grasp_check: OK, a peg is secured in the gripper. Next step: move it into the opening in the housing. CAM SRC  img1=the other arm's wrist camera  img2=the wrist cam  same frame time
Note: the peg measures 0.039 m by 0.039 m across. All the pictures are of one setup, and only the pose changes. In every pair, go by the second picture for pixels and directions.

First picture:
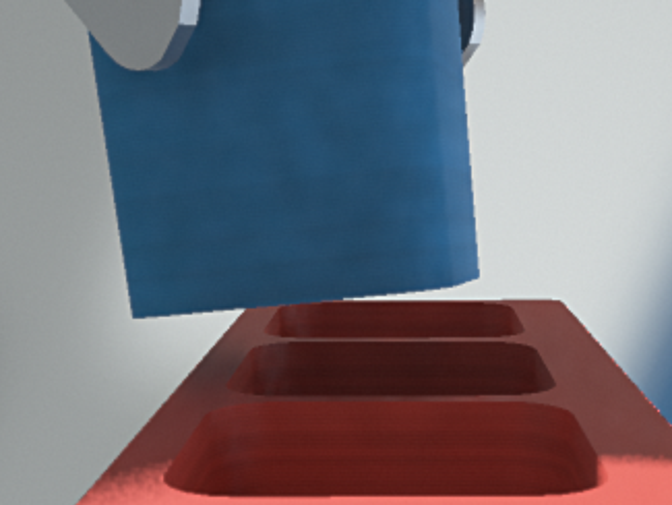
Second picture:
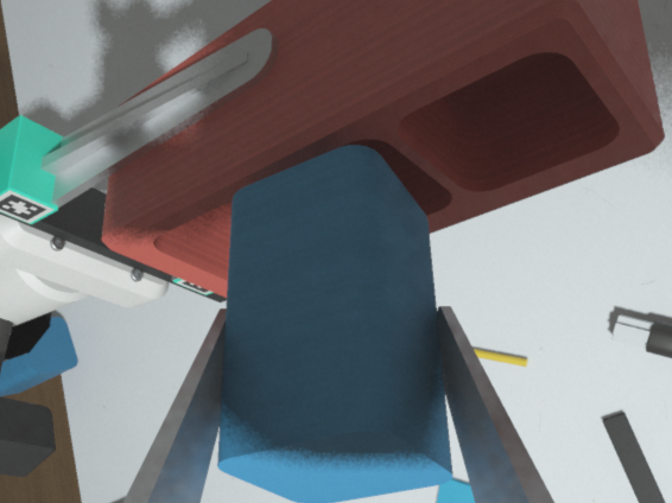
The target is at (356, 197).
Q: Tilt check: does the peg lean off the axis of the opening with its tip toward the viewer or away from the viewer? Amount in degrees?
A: Away, 7.4°
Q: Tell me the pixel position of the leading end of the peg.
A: (332, 213)
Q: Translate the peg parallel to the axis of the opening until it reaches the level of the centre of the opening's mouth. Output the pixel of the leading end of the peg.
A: (331, 182)
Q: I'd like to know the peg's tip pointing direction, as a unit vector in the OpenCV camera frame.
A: [-0.01, -0.89, 0.46]
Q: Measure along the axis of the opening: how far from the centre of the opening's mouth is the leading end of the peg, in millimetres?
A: 8.8 mm

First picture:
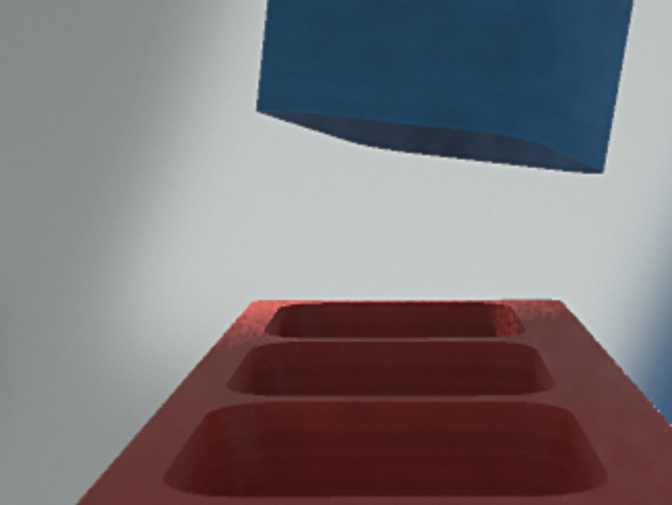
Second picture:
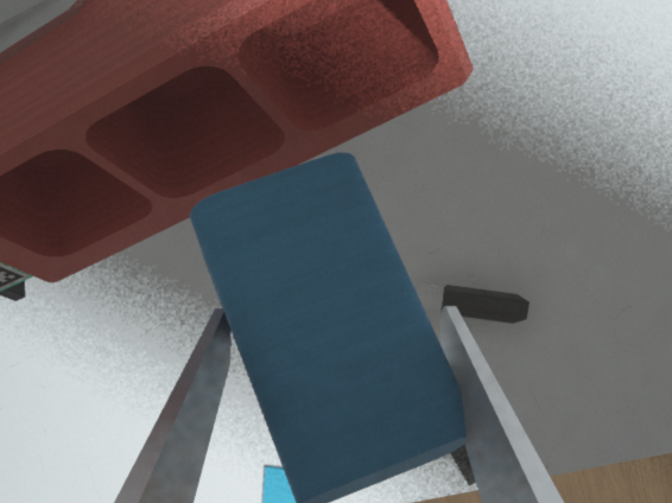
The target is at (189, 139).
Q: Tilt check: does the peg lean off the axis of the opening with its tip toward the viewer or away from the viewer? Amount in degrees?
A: Toward, 5.4°
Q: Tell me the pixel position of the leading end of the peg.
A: (276, 214)
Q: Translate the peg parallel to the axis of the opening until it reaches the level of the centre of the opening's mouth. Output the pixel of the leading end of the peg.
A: (254, 124)
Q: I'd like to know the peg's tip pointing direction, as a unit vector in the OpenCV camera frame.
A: [-0.37, -0.89, 0.25]
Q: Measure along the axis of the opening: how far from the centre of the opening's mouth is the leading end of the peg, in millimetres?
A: 26.8 mm

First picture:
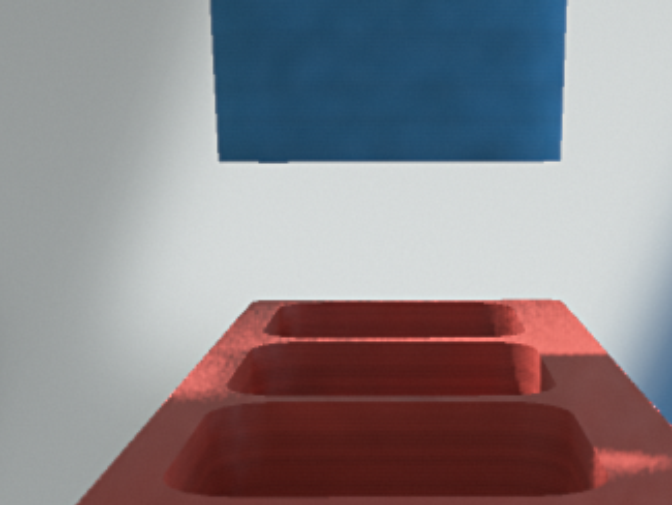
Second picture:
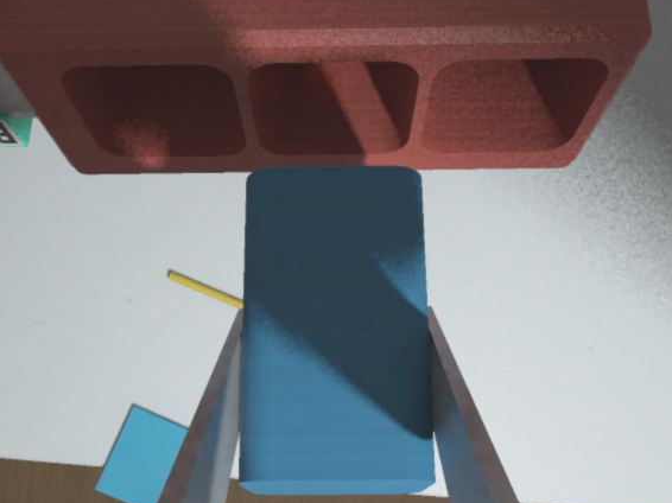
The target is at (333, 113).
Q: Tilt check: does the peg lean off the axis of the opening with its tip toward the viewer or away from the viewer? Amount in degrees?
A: 0.0°
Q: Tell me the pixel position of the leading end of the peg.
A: (334, 206)
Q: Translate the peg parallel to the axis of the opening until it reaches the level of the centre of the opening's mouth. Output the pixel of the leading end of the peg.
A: (333, 113)
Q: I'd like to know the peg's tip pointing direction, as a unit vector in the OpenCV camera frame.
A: [0.00, -0.96, 0.27]
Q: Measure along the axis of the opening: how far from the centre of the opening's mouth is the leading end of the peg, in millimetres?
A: 25.3 mm

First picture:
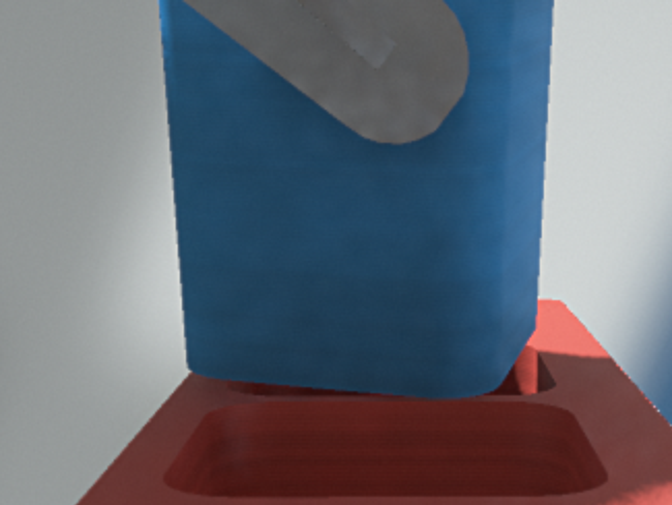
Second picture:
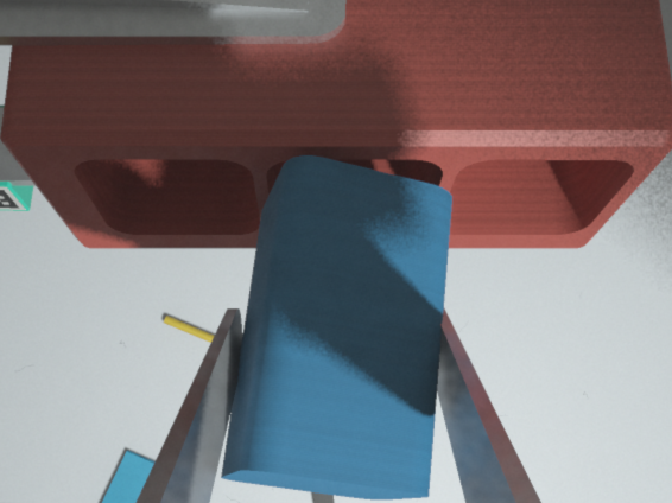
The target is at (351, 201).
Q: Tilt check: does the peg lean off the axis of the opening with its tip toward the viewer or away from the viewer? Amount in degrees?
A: Toward, 0.1°
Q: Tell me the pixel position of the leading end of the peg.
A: (351, 207)
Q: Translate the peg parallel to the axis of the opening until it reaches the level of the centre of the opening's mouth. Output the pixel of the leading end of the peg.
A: (351, 196)
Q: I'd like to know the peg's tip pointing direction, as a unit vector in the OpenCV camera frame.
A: [0.12, -0.96, 0.26]
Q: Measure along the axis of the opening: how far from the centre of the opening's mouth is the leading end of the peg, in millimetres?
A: 3.0 mm

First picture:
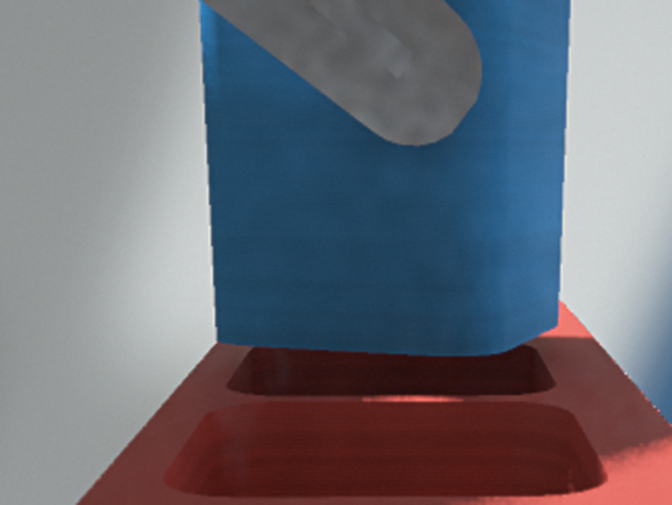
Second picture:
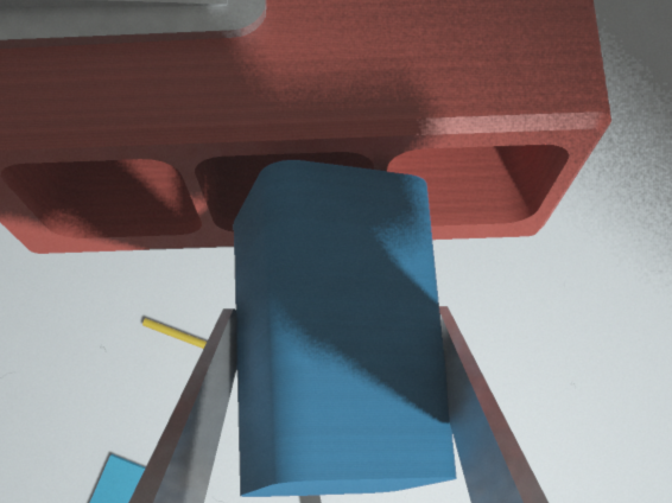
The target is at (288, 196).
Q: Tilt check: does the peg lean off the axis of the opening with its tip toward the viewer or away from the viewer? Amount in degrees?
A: 0.0°
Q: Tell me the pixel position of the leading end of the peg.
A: (326, 207)
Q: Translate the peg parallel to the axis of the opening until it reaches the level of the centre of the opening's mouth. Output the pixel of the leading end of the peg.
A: (325, 195)
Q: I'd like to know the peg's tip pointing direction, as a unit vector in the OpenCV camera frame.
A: [-0.05, -0.96, 0.27]
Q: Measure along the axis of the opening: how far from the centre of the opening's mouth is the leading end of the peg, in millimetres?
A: 3.0 mm
